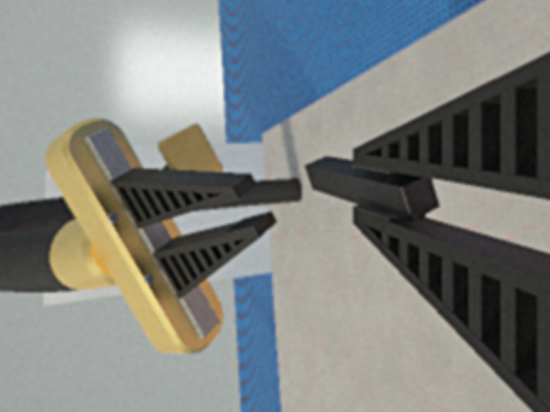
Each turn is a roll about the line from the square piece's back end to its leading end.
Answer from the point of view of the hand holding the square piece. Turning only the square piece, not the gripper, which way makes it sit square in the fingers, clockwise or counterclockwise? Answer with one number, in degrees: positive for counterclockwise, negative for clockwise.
-19.8
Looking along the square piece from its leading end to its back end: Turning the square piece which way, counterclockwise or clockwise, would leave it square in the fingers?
counterclockwise
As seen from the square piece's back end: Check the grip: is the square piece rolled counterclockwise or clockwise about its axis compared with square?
counterclockwise
